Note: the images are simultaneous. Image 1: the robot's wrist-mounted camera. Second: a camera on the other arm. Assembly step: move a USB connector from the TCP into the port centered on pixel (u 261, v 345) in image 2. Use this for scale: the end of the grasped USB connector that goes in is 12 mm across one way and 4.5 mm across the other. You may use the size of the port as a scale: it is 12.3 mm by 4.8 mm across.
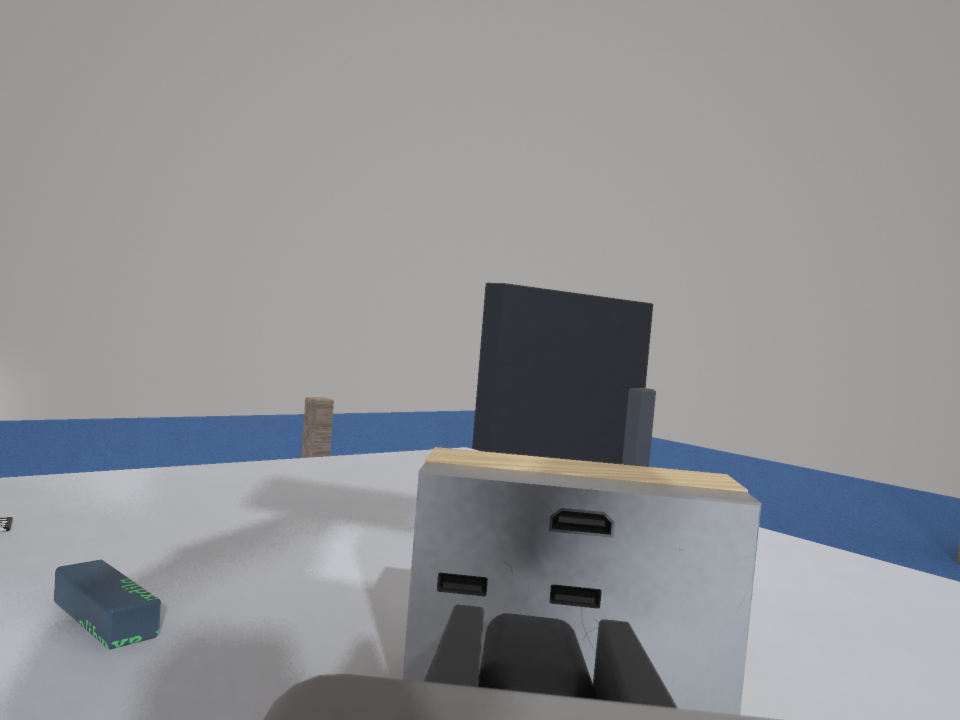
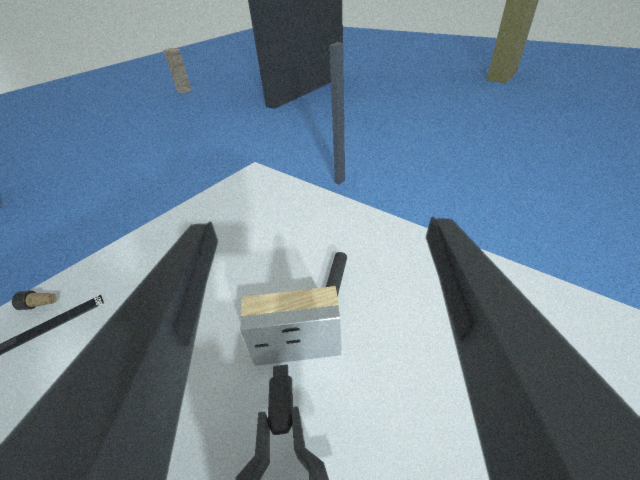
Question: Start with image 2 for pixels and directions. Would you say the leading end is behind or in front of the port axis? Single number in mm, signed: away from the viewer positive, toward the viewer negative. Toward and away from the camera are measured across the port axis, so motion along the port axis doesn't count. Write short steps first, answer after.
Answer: Image 2: leading end at (280, 366), port at (261, 345)
Image 1: leading end at (529, 626), port at (462, 584)
Let g be the gap along the axis, d the offset away from image 2's camera, and s the offset to the right in image 2
s ≈ 16.3 mm
In image 2 it looks 16.8 mm out along the axis: 0.85 g + 0.53 d - 0.02 s = 16.8
In image 1 it looks 4.3 mm out along the axis: 0.34 g + 0.94 d - 0.02 s = 4.3
Solving: g = 22.1 mm, d = -3.1 mm
Answer: -3.1

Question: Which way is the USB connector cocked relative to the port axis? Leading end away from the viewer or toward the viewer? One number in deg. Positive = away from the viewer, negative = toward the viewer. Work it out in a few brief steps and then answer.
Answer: Leading end at (280, 366)
50 mm back along its center line: (280, 427)
If it were straight, that would be at (281, 433)
The difference has a component of 4.7 px toward the viewer
At about 0.55 px/mm, that's 4.7 / 0.55 = 8.5 mm
Its back end leans asin(8.5 / 50) = 10° that way, so its leading end points away from the viewer
Answer: 10

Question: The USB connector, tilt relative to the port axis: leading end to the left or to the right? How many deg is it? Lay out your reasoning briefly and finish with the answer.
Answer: Leading end at (280, 366)
50 mm back along its center line: (280, 427)
If it were straight, that would be at (281, 433)
The difference has a component of 1.3 px to the left
At about 1.44 px/mm, that's 1.3 / 1.44 = 0.9 mm
Its back end leans asin(0.9 / 50) = 1° that way, so its leading end points to the right
Answer: right, 1°
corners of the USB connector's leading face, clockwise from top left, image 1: (502, 612), (558, 618), (556, 640), (500, 634)
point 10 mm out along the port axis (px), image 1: (458, 599)
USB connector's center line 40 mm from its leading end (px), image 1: (534, 683)
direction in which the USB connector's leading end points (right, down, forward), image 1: [0.05, 0.13, 0.99]
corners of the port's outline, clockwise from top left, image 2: (254, 344), (268, 343), (269, 346), (255, 347)
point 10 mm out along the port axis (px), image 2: (261, 356)
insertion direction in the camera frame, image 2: [-0.10, -0.66, 0.75]
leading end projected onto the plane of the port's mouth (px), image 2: (280, 343)
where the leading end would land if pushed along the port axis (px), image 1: (529, 590)
